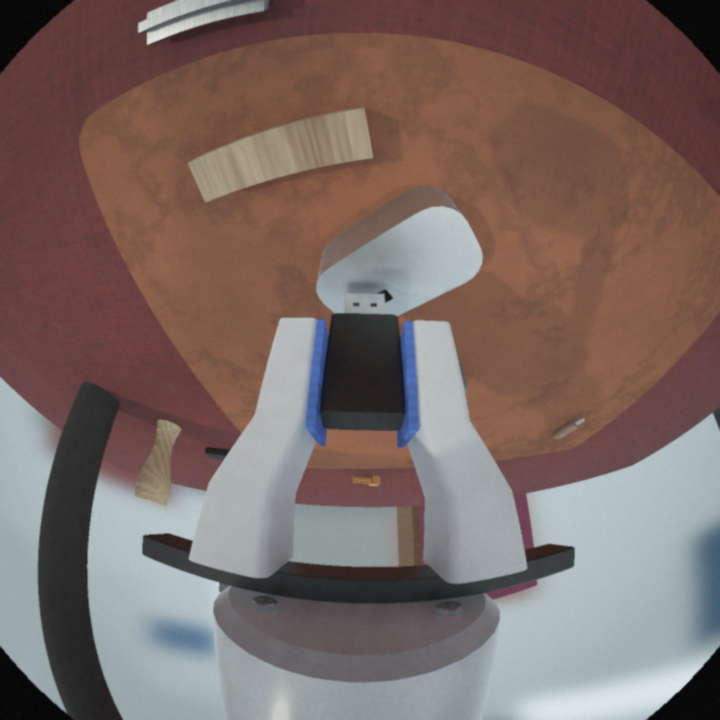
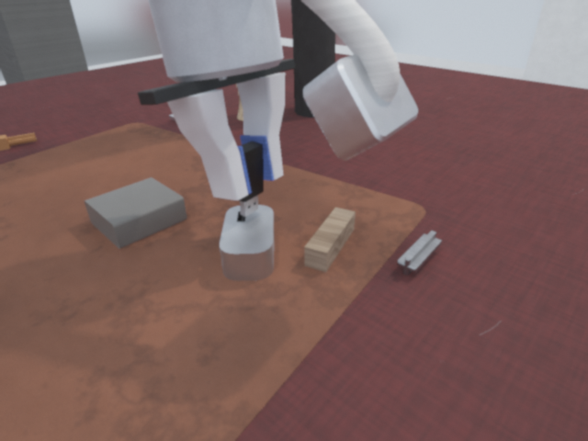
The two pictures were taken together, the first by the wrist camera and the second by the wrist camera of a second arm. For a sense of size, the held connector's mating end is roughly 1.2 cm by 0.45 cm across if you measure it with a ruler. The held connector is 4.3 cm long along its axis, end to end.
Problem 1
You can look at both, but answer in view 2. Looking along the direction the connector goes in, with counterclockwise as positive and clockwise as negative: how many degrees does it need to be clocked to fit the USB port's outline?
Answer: 37°
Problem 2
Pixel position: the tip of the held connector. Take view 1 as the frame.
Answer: [365, 298]
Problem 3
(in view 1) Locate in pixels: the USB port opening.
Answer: [374, 302]
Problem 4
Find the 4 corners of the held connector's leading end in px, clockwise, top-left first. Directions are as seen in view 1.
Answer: [346, 292], [384, 293], [383, 304], [346, 303]
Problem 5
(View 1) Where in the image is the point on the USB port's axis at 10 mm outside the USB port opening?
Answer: [375, 323]
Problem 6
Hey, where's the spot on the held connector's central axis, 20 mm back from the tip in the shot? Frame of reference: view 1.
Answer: [364, 345]
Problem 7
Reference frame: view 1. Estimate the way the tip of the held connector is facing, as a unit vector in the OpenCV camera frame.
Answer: [0.03, -0.78, 0.63]
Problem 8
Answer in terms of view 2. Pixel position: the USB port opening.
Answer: [241, 216]
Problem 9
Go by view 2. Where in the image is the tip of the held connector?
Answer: [249, 212]
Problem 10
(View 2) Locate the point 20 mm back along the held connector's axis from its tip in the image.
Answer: [248, 183]
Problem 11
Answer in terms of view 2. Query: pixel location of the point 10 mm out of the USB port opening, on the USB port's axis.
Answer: [240, 202]
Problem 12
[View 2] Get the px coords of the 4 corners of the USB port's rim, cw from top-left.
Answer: [238, 211], [246, 211], [245, 221], [236, 221]
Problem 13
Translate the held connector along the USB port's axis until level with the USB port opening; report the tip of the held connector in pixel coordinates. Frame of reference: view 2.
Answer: [249, 216]
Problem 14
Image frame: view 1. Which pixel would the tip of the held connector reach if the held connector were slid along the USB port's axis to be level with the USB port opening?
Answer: [365, 292]
